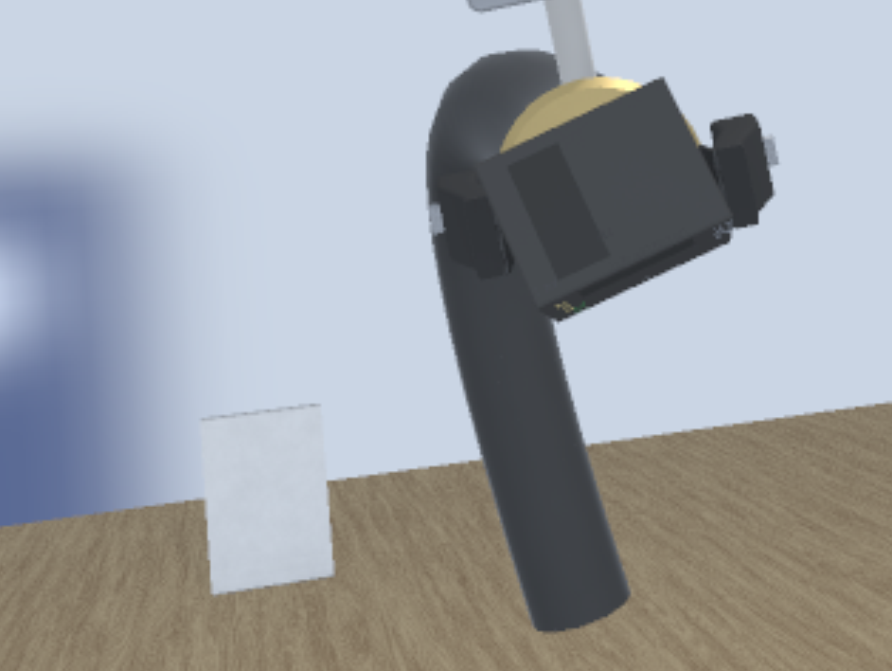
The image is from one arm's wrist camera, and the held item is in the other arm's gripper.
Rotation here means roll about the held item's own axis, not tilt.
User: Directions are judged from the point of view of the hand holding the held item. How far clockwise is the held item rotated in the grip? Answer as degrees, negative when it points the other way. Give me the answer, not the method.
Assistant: 13

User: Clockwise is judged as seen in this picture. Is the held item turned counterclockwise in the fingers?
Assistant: Yes

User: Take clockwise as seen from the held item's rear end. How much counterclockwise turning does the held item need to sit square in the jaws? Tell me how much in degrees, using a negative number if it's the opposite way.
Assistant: 13

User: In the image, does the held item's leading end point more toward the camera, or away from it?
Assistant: Toward
